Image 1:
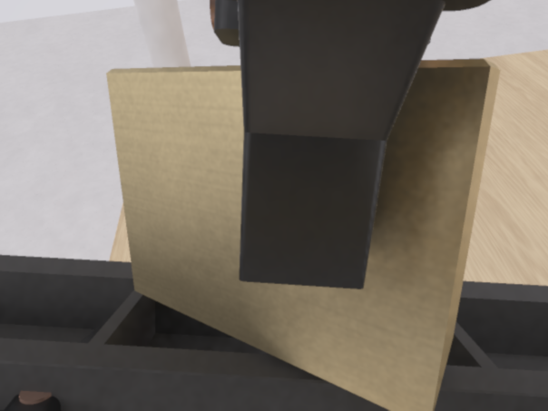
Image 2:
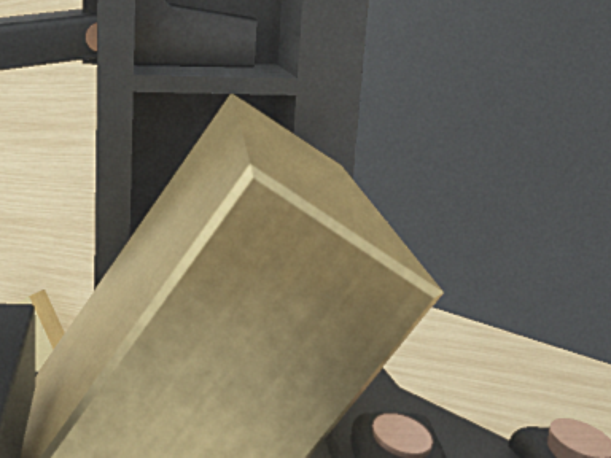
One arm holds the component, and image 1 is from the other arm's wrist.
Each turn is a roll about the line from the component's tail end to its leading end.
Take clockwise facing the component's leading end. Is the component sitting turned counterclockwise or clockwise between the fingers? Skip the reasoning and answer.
Counterclockwise
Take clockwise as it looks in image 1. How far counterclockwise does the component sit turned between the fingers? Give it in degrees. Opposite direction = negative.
-31.8
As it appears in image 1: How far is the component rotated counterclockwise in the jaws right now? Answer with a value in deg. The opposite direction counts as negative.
-31.8
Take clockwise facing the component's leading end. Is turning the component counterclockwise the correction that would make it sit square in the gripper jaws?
No
